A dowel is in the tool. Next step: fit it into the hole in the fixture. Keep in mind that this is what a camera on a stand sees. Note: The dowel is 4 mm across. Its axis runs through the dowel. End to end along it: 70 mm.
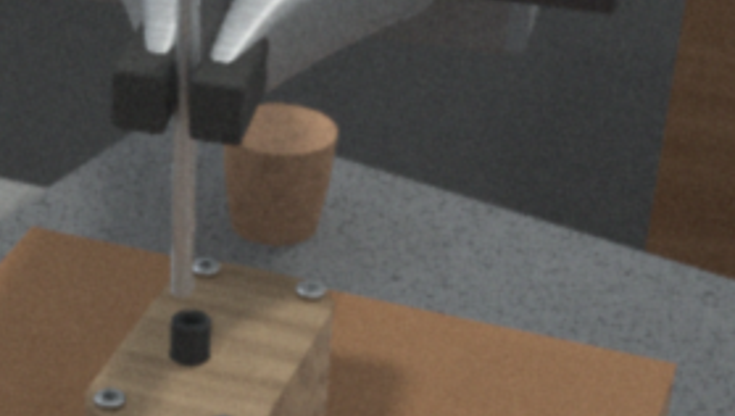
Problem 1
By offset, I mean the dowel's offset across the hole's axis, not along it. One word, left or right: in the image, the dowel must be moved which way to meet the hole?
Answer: right
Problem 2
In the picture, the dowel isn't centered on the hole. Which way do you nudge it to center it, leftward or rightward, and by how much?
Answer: Rightward, 2.0 mm
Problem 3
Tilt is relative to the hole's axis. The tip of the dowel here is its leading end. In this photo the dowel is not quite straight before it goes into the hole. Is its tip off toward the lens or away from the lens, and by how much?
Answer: Away from the lens, 6°
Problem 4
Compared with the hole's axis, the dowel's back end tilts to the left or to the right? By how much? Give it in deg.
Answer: 1° left
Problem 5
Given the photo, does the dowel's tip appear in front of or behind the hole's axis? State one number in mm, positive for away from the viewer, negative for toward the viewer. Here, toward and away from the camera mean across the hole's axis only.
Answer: -1.6
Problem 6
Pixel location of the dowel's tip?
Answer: (181, 290)
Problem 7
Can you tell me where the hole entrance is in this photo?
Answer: (191, 318)
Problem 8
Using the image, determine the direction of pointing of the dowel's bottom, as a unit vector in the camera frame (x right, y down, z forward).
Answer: [0.04, 0.82, 0.58]
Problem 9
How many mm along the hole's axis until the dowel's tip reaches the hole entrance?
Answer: 6.8 mm
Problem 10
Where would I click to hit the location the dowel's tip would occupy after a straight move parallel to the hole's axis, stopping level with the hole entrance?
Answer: (180, 322)
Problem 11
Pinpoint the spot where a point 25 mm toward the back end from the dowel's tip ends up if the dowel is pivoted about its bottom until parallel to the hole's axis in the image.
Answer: (187, 170)
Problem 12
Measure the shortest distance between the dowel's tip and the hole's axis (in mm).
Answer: 2.5
